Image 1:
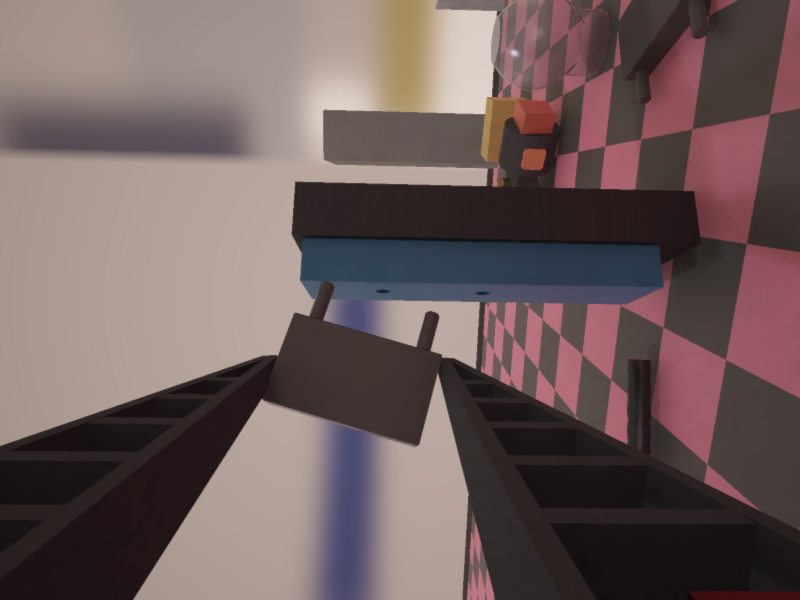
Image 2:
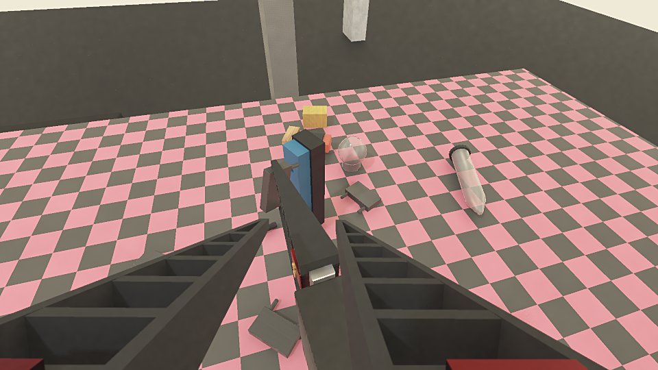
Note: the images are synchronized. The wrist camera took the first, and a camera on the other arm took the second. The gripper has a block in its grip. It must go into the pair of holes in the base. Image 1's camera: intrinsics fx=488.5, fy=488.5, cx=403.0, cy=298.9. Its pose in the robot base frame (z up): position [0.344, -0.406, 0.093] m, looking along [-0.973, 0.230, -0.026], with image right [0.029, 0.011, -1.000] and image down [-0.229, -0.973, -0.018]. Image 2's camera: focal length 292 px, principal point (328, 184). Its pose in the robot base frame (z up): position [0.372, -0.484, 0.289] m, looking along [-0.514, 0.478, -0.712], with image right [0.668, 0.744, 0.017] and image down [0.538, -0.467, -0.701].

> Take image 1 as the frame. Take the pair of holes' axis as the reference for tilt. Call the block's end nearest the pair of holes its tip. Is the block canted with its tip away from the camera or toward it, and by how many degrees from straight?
Tip away from the camera, 7°
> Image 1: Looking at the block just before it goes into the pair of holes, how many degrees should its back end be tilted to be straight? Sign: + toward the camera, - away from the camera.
-7°
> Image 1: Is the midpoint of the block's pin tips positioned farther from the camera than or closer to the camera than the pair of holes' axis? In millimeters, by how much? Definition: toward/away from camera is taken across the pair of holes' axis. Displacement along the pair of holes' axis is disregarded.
12.4 mm closer
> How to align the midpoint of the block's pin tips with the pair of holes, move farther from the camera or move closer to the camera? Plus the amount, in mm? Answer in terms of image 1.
12.4 mm farther
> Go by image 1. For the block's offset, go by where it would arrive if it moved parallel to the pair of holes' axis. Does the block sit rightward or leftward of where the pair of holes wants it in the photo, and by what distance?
Leftward, 16.0 mm
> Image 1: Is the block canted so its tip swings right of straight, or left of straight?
Right
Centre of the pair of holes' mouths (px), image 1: (433, 292)
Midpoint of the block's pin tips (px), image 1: (380, 298)
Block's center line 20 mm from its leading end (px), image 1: (360, 363)
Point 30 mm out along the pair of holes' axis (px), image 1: (433, 388)
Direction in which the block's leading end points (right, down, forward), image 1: [0.27, -0.90, 0.34]
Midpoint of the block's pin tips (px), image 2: (295, 178)
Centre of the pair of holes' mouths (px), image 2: (293, 181)
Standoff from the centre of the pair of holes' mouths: 5.1 mm
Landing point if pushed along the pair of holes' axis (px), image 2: (299, 176)
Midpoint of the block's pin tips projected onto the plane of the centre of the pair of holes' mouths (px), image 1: (380, 281)
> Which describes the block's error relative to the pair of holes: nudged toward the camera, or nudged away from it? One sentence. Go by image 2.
It's nudged toward the camera.
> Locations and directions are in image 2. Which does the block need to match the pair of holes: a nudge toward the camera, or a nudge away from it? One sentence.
It needs a nudge away from the camera.
